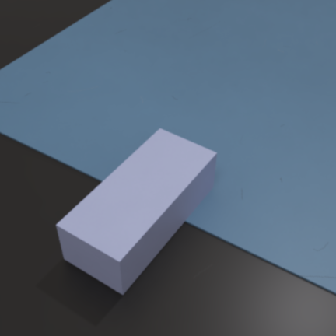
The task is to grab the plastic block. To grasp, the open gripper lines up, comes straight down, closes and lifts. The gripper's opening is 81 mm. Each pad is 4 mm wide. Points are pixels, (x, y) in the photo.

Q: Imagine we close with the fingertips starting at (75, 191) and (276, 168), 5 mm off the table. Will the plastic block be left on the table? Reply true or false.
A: true
